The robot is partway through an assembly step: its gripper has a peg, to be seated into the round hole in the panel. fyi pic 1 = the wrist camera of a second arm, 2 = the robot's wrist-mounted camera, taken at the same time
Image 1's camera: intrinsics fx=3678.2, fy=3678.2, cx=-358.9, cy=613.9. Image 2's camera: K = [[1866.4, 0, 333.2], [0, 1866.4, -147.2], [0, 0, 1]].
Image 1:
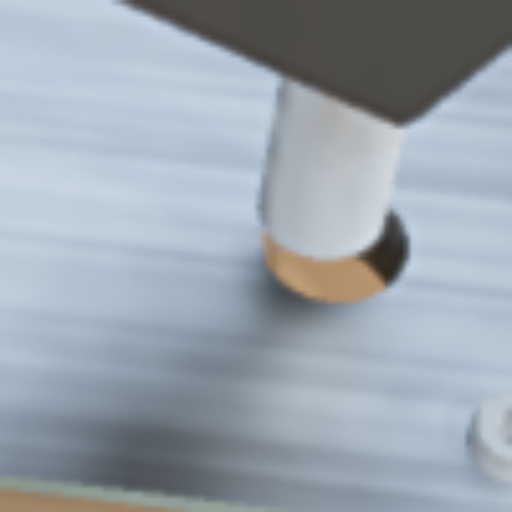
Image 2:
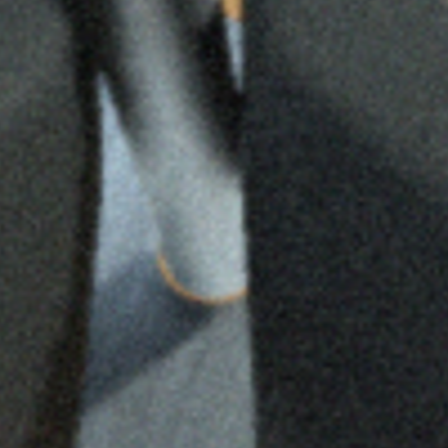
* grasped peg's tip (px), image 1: [320, 211]
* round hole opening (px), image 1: [334, 241]
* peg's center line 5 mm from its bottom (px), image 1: [335, 135]
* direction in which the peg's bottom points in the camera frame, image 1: [0.02, 0.59, 0.81]
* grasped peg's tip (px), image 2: [214, 248]
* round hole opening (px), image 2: [215, 243]
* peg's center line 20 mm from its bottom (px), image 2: [182, 122]
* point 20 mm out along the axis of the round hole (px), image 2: [215, 118]
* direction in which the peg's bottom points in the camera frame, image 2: [0.02, 0.49, 0.87]
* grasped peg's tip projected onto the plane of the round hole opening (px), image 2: [214, 261]
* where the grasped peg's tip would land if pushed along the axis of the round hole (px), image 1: [311, 245]
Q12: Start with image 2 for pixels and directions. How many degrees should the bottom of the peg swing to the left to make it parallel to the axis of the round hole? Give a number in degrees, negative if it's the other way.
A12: +4.4
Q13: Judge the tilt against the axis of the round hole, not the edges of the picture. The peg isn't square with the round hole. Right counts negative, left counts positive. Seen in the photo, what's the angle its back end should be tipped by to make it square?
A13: -4.4°
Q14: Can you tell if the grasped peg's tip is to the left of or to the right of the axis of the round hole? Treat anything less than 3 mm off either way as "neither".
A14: neither
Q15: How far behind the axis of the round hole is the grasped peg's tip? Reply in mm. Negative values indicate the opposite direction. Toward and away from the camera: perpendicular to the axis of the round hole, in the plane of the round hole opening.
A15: -1.1
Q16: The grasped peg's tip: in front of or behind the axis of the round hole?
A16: in front
